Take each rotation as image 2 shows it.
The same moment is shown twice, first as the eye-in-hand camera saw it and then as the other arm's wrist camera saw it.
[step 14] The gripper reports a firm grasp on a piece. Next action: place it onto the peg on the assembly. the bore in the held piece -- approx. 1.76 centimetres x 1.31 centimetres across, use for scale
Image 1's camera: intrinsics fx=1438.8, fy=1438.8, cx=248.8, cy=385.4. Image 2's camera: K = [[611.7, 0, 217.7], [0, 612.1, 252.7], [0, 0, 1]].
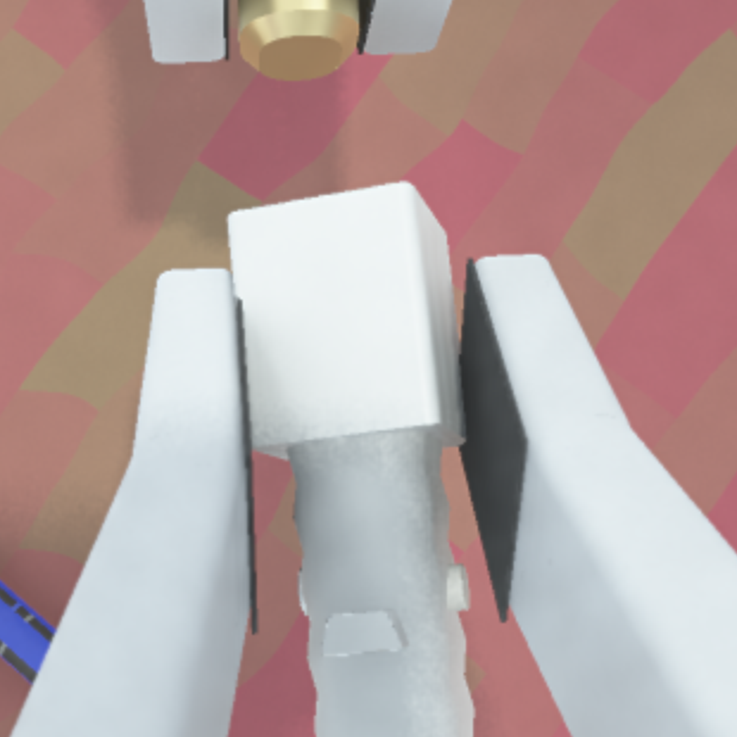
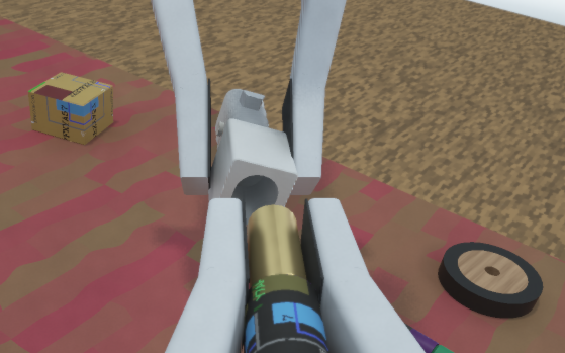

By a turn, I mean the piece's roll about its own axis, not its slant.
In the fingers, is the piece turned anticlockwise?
no
